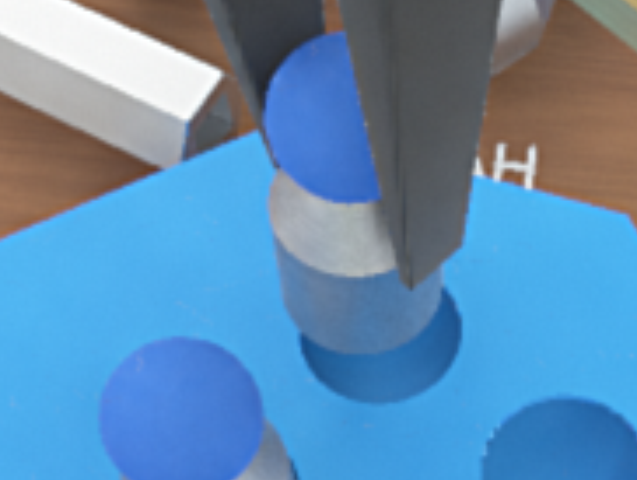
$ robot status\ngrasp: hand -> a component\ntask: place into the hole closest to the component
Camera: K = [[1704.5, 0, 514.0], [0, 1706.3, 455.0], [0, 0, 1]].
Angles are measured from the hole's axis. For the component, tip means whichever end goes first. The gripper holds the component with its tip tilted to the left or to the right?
The tip is tilted to the left.
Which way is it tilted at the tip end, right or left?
left
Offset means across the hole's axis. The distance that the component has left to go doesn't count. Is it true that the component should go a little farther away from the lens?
No
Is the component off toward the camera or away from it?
away
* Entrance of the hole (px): [380, 330]
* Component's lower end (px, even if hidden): [361, 285]
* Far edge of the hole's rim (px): [370, 260]
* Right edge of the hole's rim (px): [461, 319]
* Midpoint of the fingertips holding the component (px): [367, 210]
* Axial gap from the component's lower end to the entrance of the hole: 9.7 mm
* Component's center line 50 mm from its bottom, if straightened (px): [331, 89]
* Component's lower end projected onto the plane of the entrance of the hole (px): [366, 315]
